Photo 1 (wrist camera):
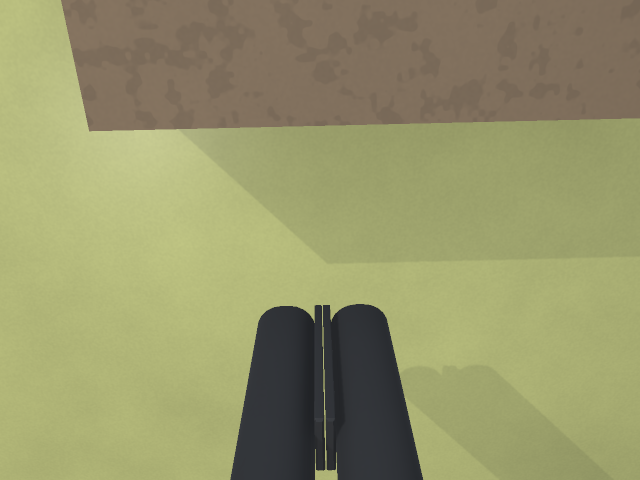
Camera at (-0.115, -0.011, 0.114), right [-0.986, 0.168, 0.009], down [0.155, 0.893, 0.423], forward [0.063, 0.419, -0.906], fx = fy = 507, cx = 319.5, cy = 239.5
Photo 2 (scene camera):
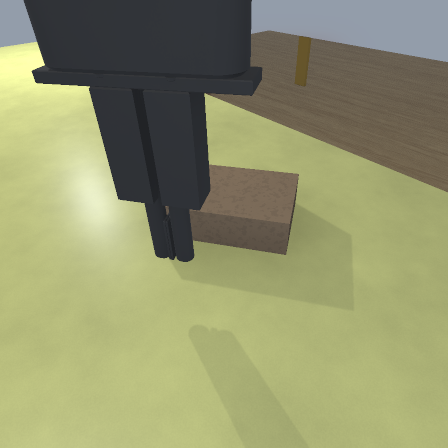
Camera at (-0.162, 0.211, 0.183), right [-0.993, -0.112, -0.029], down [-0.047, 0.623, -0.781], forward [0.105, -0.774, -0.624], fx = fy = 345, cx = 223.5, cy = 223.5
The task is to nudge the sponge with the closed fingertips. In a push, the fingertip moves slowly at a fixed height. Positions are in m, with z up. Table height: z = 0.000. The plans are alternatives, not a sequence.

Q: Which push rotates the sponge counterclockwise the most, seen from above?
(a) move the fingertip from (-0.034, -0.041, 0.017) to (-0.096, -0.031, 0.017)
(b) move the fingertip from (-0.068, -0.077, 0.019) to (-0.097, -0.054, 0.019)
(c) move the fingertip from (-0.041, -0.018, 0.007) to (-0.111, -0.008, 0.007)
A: (c)

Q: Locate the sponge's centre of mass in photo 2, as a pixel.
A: (228, 203)

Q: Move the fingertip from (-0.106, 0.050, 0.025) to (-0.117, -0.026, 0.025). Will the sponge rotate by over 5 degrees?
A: Yes.

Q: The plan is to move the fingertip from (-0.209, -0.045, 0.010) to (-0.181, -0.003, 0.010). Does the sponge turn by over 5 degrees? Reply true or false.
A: true

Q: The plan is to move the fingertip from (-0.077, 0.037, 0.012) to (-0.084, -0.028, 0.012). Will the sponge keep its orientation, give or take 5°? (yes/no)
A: no

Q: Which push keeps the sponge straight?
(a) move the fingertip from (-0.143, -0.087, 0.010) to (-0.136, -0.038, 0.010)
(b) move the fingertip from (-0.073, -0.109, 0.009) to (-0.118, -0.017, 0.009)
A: (a)

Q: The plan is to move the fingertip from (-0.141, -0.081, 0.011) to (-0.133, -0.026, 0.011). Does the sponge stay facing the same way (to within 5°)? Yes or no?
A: Yes

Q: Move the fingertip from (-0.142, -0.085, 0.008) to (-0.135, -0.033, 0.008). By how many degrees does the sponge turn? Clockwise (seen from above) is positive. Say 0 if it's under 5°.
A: 0
